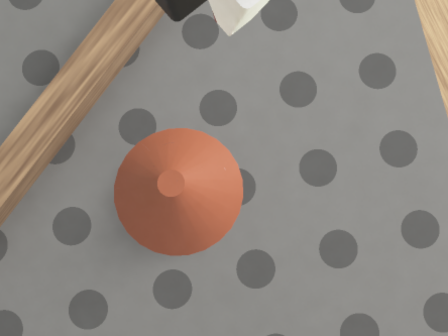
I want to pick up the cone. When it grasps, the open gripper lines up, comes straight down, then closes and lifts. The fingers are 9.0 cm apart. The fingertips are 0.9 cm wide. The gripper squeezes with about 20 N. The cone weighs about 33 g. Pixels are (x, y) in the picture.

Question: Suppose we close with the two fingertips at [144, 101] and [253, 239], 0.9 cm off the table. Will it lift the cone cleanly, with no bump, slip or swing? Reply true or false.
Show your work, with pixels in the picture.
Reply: Way in: clear.
The fingers overlap it by 1.2 cm from their tips.
They meet a corner or a slope.
That's too steep for friction to hold.
Answer: false
